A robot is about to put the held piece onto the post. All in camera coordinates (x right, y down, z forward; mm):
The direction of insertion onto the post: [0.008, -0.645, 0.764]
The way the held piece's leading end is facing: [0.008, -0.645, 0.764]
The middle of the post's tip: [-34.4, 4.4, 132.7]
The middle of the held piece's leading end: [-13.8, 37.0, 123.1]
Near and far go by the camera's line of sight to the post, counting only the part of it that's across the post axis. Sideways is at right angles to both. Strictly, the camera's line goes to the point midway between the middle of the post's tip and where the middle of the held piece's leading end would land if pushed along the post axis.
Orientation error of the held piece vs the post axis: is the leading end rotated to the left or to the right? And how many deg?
0 deg
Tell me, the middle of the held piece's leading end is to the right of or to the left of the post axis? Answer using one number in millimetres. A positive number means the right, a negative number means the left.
24.8
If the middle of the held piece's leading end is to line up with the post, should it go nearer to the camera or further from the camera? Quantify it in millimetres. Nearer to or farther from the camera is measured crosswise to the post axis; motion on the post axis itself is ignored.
nearer, 13.1 mm
